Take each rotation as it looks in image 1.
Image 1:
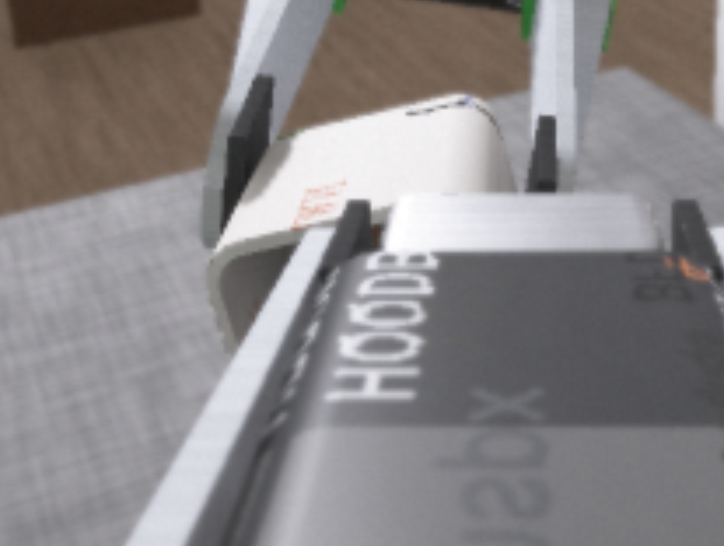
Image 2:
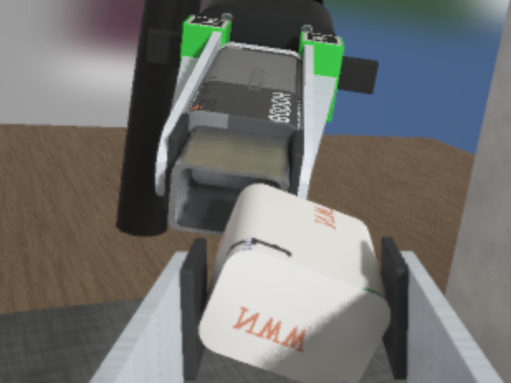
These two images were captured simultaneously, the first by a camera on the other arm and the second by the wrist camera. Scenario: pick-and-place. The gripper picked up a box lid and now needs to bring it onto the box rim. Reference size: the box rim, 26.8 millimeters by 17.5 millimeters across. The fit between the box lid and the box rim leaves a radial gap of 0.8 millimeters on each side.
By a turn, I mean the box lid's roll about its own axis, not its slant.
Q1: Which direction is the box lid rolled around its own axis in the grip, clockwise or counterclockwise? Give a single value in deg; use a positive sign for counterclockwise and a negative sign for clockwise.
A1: 23
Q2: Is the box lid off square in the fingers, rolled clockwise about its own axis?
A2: no
